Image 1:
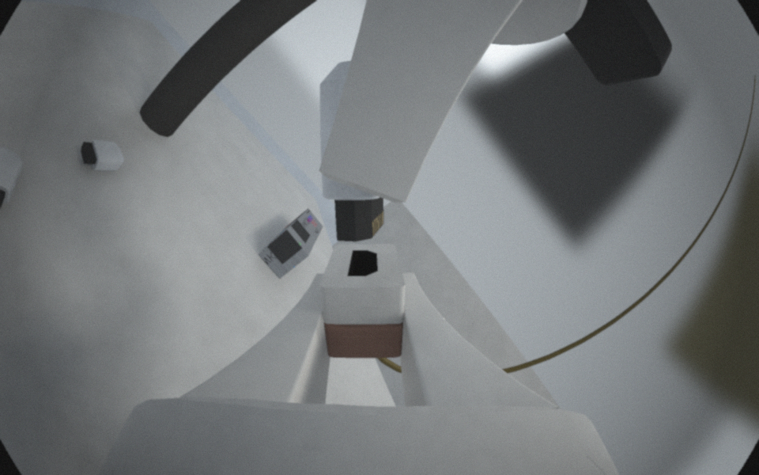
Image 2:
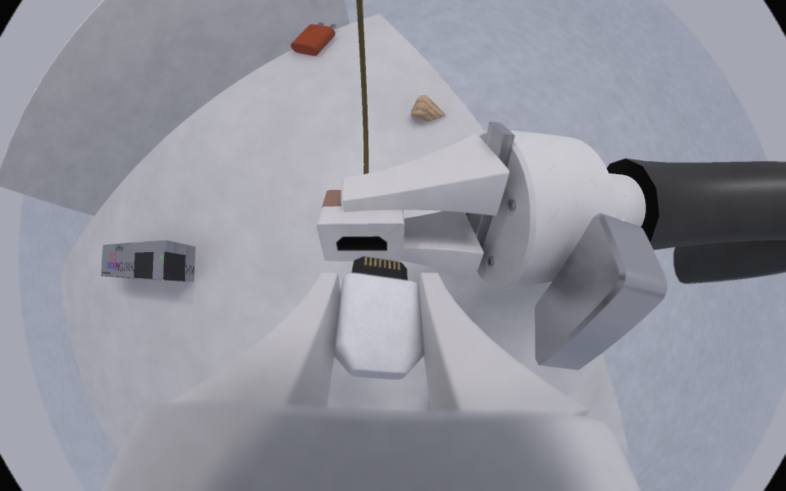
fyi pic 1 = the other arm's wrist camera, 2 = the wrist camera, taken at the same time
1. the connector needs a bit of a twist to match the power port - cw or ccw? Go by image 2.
ccw

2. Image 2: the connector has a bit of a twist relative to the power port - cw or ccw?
cw

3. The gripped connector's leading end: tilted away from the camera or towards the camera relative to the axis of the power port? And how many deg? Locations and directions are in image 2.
Towards, 1°

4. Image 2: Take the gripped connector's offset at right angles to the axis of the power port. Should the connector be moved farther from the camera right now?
Yes

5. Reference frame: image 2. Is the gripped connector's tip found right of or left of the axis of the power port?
Right

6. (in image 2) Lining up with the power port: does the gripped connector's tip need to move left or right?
Left
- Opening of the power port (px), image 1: [363, 261]
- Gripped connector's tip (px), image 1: [364, 230]
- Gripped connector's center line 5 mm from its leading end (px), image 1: [363, 211]
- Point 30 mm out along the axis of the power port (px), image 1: [362, 159]
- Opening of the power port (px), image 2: [361, 243]
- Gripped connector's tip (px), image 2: [380, 265]
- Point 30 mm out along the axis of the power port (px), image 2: [356, 307]
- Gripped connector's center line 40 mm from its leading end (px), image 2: [378, 370]
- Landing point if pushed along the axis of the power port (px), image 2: [380, 242]
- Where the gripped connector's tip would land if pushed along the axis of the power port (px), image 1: [365, 272]
